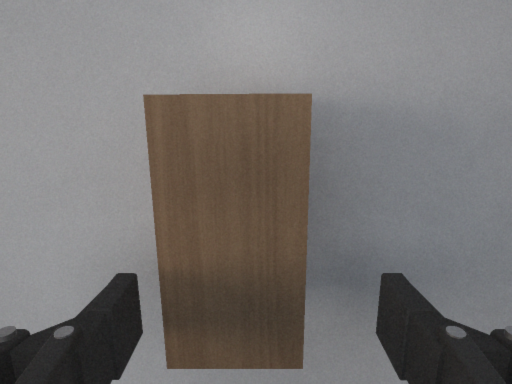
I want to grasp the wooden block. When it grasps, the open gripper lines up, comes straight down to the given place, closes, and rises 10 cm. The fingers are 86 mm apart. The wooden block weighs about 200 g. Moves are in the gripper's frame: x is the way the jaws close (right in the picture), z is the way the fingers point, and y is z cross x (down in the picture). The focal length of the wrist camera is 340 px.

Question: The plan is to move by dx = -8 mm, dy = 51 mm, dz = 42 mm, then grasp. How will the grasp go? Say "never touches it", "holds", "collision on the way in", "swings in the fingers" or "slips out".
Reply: never touches it

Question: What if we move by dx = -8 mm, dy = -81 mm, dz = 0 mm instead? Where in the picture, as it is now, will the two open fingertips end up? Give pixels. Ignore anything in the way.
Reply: (91, 67) and (375, 65)

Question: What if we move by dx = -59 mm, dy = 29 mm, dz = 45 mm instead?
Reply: (61, 303) and (228, 303)
